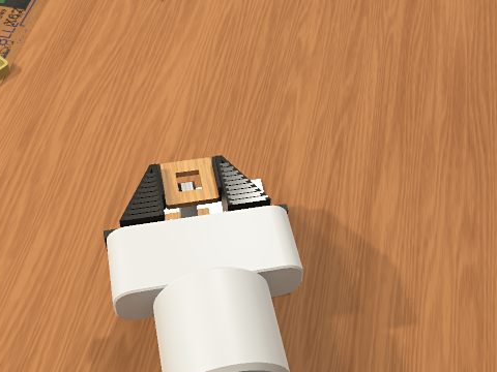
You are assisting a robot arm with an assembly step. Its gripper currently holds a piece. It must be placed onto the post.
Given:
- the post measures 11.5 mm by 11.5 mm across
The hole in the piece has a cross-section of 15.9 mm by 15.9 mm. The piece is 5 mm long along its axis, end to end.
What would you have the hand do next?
It's lined up and straight, so guide it straight on.
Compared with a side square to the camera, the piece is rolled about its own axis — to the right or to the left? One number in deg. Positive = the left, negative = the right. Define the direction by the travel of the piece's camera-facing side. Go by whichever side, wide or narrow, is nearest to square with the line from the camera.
-7
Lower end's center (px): (189, 185)
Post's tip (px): (187, 186)
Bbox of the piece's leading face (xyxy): [160, 162, 219, 210]
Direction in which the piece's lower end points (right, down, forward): [-0.05, 0.60, 0.80]
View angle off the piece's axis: 37°
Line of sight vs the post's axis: 36°
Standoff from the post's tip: 0 mm
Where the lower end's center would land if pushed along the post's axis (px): (189, 185)
